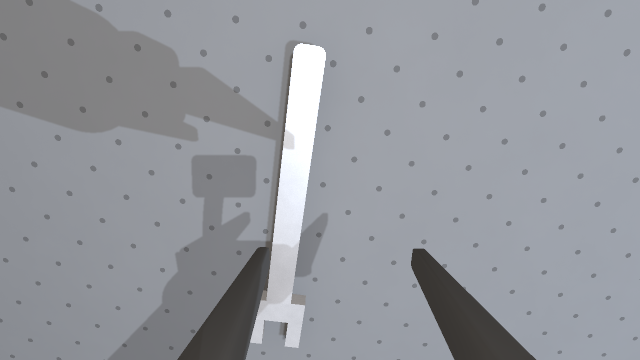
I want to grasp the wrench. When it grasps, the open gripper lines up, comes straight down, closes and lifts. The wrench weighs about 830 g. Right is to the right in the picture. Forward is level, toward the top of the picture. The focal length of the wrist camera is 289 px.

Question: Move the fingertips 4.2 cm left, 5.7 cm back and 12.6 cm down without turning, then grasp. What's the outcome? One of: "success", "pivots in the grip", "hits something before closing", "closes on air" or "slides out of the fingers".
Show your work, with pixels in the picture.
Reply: Open fingertips: [249, 232] and [318, 233]
Their height above the table: 0.7 cm
Way in: clear.
The fingers overlap it by 0.7 cm from their tips.
Width at the pads: 2.4 cm
Once gripped, the pads press on it about 5° from head-on.
Weight: about 830 g
Center of mass: [287, 230], 0.2 cm horizontally from the middle of where it's gripped
The pads can hold that.
Answer: success

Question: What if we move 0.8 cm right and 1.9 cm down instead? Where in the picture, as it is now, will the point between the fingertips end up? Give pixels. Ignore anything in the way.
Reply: [353, 235]

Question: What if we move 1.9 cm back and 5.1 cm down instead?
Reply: [334, 236]

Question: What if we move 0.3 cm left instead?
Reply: [334, 256]

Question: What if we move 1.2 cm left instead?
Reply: [313, 256]
